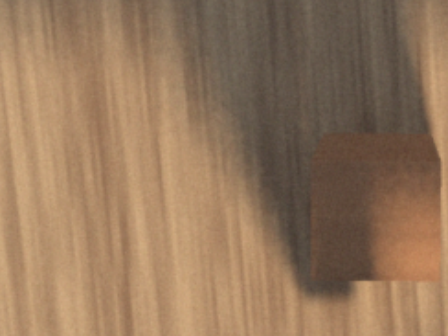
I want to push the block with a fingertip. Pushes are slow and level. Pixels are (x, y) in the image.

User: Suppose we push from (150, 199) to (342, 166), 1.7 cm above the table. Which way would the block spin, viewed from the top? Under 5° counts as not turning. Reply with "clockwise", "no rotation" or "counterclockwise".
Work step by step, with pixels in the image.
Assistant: In the image, it goes mostly right.
The center of mass is at (376, 200). Projected to the push's height, it's at (376, 207).
The push's line passes above the center of mass.
Pushing right, above the center of mass, turns it clockwise.
Answer: clockwise
